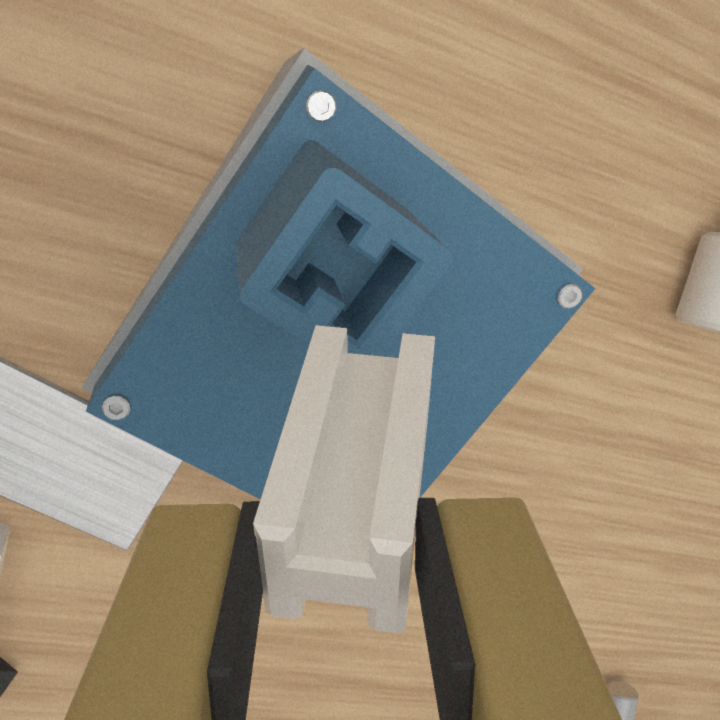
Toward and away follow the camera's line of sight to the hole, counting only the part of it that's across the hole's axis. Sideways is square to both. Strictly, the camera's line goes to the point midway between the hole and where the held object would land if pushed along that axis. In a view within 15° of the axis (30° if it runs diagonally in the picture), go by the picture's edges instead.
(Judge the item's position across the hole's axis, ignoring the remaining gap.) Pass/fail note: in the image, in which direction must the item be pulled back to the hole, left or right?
Right

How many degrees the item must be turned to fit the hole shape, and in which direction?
37° clockwise

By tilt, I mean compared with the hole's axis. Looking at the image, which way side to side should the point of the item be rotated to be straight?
Left

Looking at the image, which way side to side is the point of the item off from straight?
Right

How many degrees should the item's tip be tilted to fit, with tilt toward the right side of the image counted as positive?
-22°

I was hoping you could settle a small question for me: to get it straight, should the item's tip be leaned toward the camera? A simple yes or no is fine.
No

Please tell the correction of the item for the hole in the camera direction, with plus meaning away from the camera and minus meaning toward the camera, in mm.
-5.1 mm
